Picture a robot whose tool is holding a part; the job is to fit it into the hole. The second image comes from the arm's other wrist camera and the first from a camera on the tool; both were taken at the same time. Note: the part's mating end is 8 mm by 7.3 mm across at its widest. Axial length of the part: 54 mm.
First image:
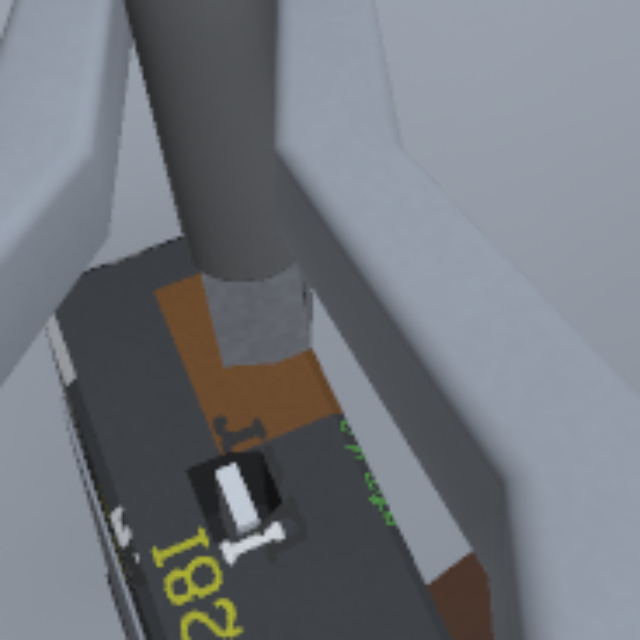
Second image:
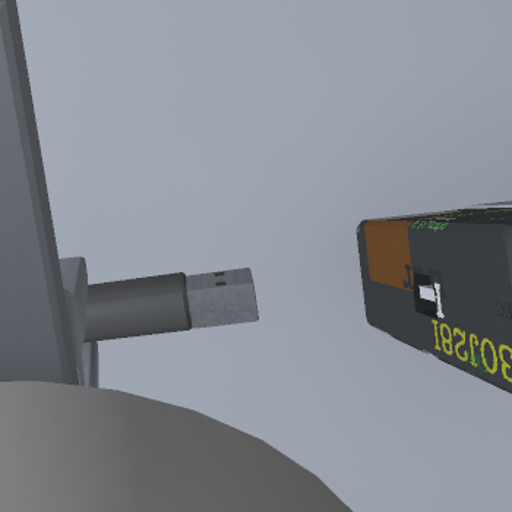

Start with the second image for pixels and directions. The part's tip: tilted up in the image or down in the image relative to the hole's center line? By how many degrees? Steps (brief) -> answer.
Tip at (254, 292)
30 mm back along its center line: (95, 312)
If it were straight, that would be at (91, 309)
The difference has a component of 3.0 px down in the image
At about 5.39 px/mm, that's 3.0 / 5.39 = 0.6 mm
Its back end leans asin(0.6 / 30) = 1° that way, so its tip points up in the image
Answer: up, 1°
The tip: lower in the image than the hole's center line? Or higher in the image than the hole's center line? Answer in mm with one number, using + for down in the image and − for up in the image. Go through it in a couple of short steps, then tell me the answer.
Tip at (254, 292), hole at (423, 294)
Gap along the axis ≈ 31.1 mm
Pushed straight in, it lands at (426, 273)
Its miss has a component of 20.4 px up in the image
Scale that way ≈ 5.58 px/mm
Offset = 20.4 / 5.58 = 3.7 mm
Answer: -3.7
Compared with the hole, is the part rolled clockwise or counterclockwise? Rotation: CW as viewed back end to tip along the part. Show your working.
Across its tip, its midline runs from (251, 274) to (256, 308)
Matched to the hole, that would run from (251, 272) to (257, 311)
So it's rolled about 23° clockwise
Answer: clockwise
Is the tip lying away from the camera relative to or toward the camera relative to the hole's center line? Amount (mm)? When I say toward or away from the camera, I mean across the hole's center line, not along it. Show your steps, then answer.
The second image: tip at (254, 292), hole at (423, 294)
The first image: tip at (269, 325), hole at (236, 491)
Let g be the gap along the axis, d the offset away from the second image's camera, and s the offset downward in the second image
s ≈ -3.7 mm
In the second image it looks 27.3 mm out along the axis: 0.91 g + 0.41 d + 0.01 s = 27.3
In the first image it looks 12.5 mm out along the axis: 0.43 g + 0.83 d - 0.36 s = 12.5
Solving: g = 31.3 mm, d = -2.7 mm
Answer: toward, 2.7 mm
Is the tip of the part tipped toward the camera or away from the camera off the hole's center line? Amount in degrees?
toward, 8°
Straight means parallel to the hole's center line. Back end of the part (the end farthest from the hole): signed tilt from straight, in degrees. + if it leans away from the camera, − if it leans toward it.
8°
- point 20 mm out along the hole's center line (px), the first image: (223, 389)
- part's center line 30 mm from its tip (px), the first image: (215, 63)
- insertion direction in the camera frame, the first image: [0.00, 0.71, 0.70]
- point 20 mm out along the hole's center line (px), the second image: (314, 305)
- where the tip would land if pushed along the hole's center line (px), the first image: (282, 493)
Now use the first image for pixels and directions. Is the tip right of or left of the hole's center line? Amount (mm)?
right, 4.5 mm
